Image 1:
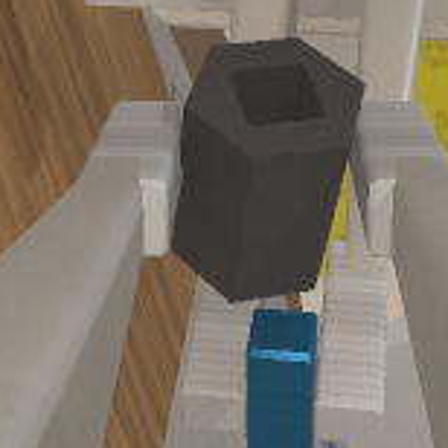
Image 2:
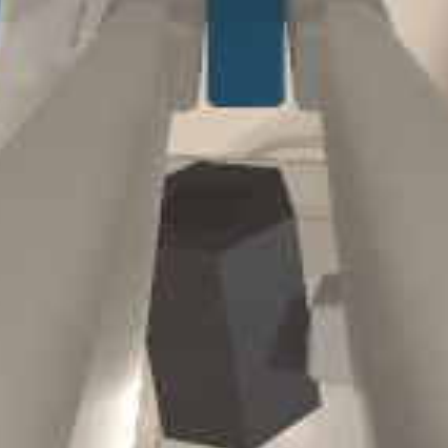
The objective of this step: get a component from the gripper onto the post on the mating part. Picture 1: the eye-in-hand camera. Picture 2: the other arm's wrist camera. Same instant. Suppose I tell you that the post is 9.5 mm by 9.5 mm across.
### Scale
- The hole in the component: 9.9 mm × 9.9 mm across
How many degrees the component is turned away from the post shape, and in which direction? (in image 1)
23° counterclockwise
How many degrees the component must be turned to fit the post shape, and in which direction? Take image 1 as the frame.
23° clockwise
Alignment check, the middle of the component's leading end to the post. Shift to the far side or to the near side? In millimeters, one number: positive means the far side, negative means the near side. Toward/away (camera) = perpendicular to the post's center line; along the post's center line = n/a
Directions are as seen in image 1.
-5.5
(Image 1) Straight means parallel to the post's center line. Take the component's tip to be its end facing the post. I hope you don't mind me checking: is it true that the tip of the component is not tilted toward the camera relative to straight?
Yes
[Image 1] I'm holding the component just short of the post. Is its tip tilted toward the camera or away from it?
Away from the camera.
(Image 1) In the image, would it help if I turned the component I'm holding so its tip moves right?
Yes
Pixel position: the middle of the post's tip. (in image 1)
(283,330)
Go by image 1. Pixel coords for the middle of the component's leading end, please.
(252,240)
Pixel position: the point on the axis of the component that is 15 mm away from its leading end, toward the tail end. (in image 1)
(264,166)
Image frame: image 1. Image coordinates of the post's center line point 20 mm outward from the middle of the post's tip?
(284,223)
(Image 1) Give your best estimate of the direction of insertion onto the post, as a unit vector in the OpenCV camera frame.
[0.01, 0.81, 0.58]
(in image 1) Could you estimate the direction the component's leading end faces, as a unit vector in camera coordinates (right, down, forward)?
[-0.10, 0.72, 0.69]
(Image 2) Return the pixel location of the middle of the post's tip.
(246,97)
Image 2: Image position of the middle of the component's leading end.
(206,203)
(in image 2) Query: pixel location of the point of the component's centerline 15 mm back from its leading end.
(223,307)
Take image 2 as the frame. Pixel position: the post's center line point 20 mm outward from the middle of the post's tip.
(246,246)
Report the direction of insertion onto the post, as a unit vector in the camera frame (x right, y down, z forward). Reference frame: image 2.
[0.00, -0.98, -0.20]
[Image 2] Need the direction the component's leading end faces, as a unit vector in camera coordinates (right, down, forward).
[-0.13, -0.94, -0.32]
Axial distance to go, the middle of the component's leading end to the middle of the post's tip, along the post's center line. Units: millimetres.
12.0 mm
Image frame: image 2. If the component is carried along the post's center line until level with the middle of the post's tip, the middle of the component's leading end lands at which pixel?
(206,110)
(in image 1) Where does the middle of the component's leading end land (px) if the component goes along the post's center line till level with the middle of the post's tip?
(253,302)
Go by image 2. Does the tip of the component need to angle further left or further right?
Further right
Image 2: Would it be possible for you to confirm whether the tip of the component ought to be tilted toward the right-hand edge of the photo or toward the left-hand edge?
It ought to be tilted toward the right-hand edge.
